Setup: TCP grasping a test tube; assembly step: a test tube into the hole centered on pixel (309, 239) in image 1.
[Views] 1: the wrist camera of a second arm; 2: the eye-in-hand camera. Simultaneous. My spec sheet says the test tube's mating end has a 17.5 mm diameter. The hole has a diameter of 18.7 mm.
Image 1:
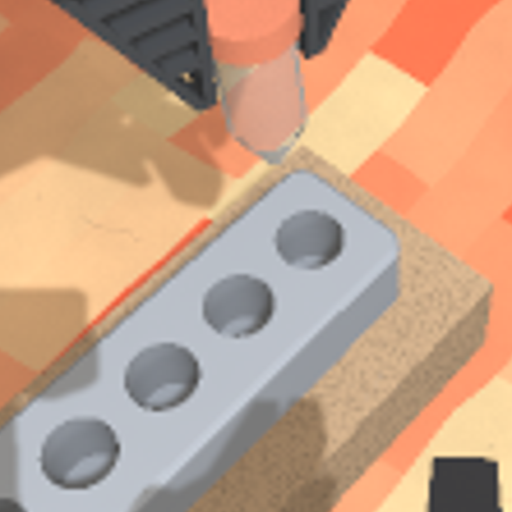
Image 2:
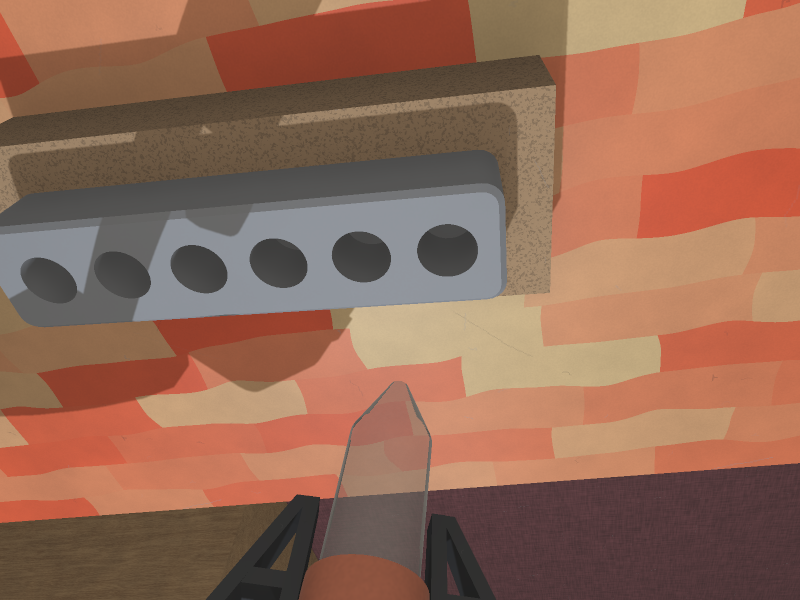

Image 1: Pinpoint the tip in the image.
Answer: (275, 157)
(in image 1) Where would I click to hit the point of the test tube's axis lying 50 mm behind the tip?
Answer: (247, 17)
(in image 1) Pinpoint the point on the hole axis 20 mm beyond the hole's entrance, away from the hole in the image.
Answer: (306, 199)
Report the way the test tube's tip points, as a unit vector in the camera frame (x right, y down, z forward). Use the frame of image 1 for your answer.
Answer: [-0.01, 0.53, 0.85]
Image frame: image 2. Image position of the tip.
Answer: (399, 387)
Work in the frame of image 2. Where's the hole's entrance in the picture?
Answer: (447, 251)
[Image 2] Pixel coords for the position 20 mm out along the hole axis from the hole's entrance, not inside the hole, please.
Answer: (447, 288)
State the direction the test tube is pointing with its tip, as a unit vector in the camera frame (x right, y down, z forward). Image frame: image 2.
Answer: [0.11, -0.58, 0.81]
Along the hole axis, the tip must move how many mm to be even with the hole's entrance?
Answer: 55 mm
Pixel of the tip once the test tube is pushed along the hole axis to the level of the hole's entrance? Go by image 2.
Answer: (411, 263)
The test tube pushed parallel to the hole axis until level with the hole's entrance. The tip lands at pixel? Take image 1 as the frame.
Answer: (289, 274)
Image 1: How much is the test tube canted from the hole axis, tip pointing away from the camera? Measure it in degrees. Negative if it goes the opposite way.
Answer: 1
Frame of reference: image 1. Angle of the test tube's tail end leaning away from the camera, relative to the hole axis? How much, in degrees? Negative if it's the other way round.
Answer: -1
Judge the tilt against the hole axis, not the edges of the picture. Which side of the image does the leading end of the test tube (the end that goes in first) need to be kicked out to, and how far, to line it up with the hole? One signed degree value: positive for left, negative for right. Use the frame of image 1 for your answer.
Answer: 2°
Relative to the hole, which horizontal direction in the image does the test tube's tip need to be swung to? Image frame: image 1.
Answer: Left
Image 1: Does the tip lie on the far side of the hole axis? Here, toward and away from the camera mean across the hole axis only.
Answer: no
